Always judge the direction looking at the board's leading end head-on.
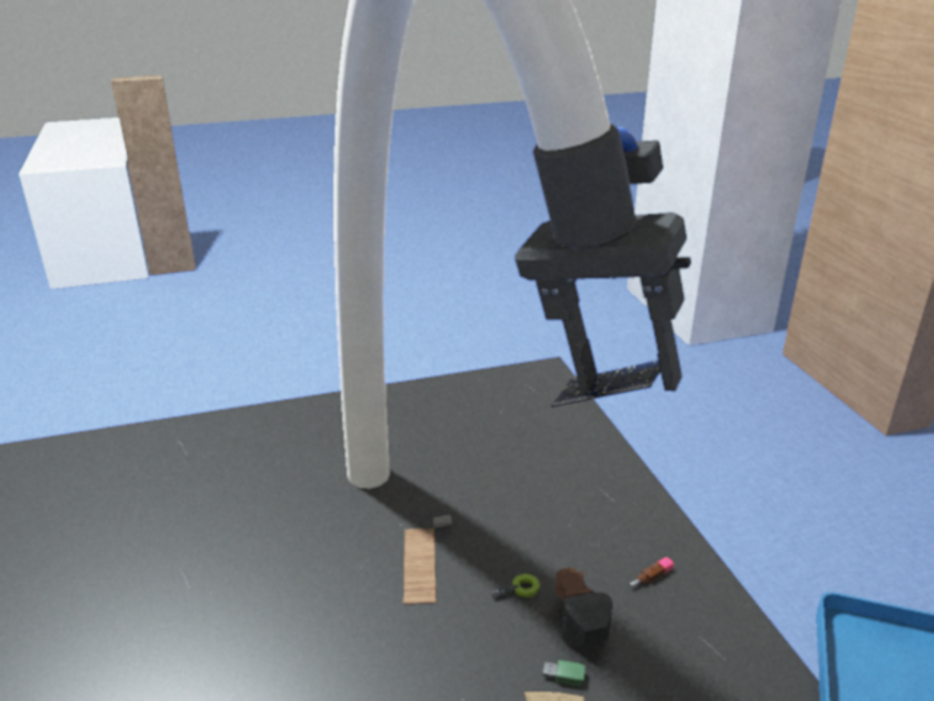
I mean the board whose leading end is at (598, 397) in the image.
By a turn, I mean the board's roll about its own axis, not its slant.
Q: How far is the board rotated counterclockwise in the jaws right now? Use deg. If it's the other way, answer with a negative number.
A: 17
